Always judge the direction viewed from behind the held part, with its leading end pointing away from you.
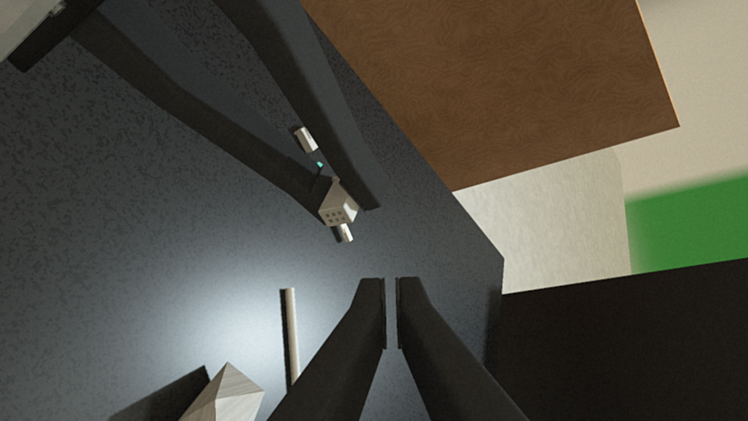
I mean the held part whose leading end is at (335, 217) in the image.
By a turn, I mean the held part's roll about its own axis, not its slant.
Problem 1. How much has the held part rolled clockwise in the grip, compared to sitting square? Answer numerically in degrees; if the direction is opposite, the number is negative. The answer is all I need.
-7.7

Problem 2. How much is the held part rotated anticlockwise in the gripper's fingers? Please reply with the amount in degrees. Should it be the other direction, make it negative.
7.7
